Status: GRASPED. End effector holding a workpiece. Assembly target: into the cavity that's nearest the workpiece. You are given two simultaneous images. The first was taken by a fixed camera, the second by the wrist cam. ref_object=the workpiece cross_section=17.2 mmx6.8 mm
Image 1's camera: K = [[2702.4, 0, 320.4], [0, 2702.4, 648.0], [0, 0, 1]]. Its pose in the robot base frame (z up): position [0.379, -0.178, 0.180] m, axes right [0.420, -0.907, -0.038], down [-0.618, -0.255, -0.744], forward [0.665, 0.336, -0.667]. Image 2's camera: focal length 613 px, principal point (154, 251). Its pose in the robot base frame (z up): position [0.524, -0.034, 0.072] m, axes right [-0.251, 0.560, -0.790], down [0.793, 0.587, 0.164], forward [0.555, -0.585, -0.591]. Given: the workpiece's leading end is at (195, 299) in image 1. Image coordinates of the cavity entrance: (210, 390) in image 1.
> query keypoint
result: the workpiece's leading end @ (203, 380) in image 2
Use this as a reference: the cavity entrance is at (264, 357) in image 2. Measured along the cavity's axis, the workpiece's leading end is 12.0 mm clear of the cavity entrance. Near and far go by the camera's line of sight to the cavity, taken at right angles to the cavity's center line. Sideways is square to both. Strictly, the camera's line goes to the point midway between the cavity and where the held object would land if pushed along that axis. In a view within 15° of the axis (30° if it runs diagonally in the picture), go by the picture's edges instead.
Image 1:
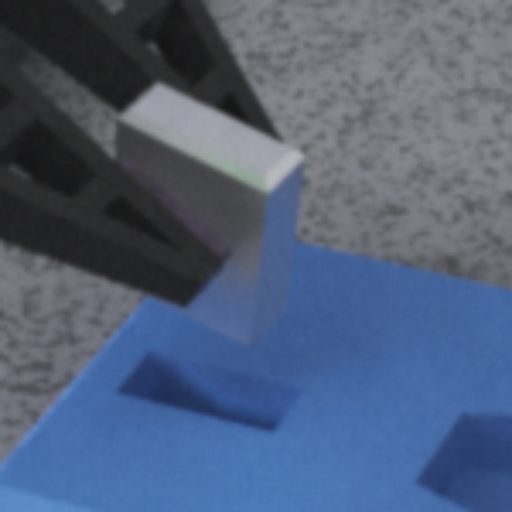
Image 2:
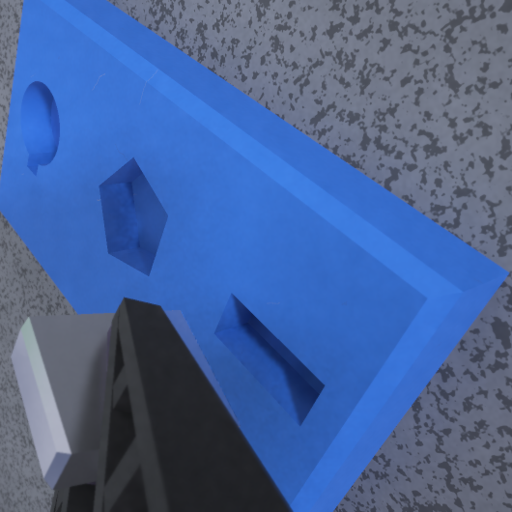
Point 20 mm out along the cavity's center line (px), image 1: (197, 228)
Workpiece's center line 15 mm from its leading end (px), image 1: (206, 185)
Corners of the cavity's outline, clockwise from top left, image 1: (150, 350), (306, 389), (273, 432), (114, 392)
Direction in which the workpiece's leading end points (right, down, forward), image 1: [-0.10, 0.63, 0.77]
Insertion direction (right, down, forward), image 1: [0.04, 0.74, 0.67]
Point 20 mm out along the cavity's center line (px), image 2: (147, 402)
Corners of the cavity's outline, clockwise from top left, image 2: (231, 292), (325, 385), (300, 426), (214, 333)
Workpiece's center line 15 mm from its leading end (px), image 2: (92, 392)
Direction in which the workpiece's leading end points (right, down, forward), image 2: [0.86, 0.01, 0.51]
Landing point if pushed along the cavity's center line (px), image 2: (268, 354)
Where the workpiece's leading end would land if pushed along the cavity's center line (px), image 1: (203, 394)
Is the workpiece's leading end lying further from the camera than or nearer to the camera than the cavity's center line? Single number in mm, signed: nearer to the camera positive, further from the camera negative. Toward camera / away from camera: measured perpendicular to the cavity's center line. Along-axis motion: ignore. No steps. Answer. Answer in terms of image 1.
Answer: 0.6
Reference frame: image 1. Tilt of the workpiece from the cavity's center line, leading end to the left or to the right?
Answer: Left
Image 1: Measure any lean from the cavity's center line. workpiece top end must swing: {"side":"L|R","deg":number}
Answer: {"side":"L","deg":7}
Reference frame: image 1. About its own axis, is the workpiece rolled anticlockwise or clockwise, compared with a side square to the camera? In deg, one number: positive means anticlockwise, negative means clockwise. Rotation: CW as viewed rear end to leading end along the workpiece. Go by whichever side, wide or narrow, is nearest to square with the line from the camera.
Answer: -30
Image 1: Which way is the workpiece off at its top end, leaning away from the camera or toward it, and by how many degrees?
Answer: Toward the camera, 9°
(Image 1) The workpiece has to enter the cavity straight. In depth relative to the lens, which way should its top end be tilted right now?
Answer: Away from the lens
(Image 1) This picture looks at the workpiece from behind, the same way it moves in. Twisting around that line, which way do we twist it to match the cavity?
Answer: Counterclockwise.
